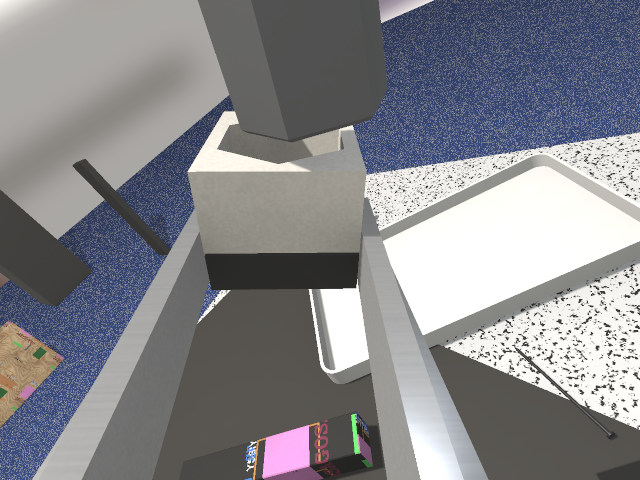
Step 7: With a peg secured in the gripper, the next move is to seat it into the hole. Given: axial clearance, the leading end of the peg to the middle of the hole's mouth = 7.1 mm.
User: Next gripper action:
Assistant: Swing the peg's tail end 12 degrees right, pivoting on its leading end. Turn it 19 degrees counterclockwise, as seen from its tail end. Move the peg 6.9 mm left and 7.6 mm to the far side. Then guide it straight in.
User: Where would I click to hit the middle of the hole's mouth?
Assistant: (282, 136)
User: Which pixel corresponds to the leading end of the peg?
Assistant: (316, 113)
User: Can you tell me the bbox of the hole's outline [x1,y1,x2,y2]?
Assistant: [218, 116, 343, 162]
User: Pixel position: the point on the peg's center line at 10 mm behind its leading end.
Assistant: (304, 57)
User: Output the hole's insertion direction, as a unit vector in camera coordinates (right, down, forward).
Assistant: [-0.01, 0.83, 0.56]
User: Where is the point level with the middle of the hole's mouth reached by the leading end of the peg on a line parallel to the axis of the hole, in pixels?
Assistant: (316, 149)
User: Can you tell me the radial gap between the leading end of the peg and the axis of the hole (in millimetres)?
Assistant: 10.2
